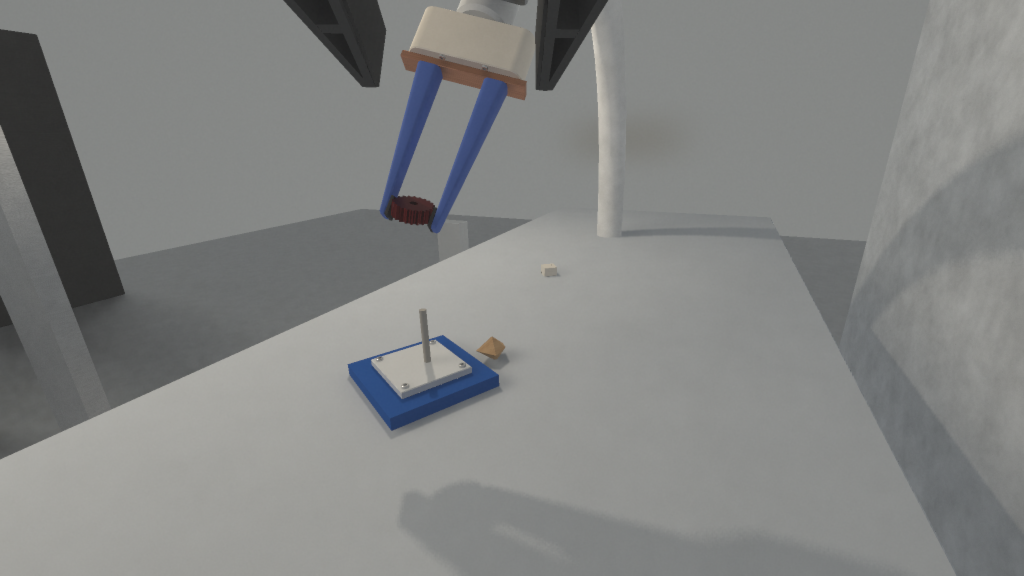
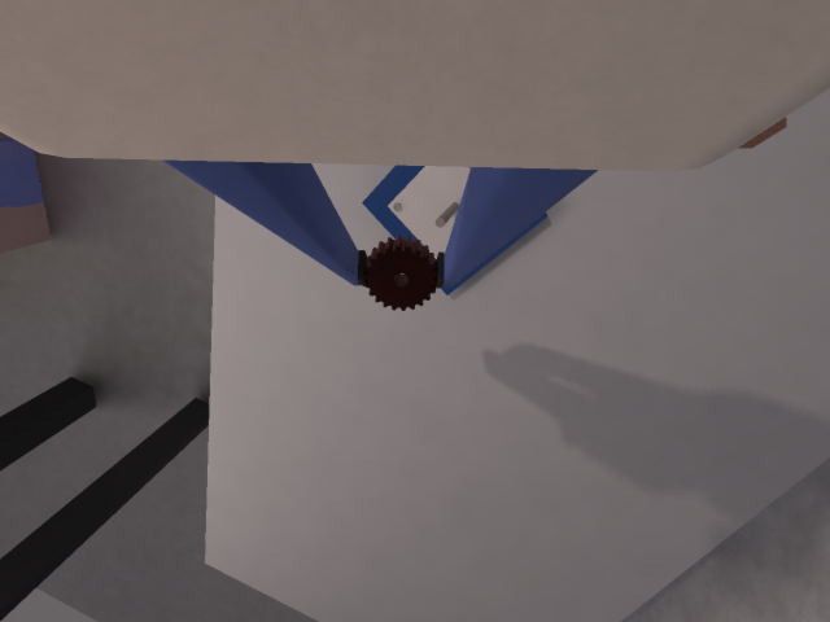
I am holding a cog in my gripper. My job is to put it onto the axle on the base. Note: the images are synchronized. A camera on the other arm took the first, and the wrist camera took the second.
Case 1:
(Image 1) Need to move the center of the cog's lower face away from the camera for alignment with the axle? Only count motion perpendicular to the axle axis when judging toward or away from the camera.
yes
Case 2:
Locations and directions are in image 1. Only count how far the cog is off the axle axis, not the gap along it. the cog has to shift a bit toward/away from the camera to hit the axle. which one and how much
away, 2 mm
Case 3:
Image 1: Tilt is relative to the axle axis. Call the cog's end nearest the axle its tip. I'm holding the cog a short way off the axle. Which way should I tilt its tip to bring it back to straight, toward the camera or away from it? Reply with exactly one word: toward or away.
toward
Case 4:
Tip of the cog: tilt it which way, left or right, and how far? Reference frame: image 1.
11° to the right
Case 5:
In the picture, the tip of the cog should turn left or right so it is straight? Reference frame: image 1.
right
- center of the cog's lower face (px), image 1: [412, 216]
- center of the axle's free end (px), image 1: [422, 309]
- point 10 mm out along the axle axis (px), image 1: [421, 297]
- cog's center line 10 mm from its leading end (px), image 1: [413, 203]
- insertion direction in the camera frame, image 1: [0.02, 0.94, 0.33]
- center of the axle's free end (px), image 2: [440, 222]
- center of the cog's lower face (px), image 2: [402, 268]
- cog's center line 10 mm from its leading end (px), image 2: [401, 279]
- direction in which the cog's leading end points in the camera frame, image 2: [0.03, -0.58, 0.82]
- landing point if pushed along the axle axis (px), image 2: [439, 226]
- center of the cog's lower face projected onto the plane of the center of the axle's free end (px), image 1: [421, 310]
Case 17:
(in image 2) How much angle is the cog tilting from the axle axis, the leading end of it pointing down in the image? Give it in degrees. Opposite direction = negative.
-8
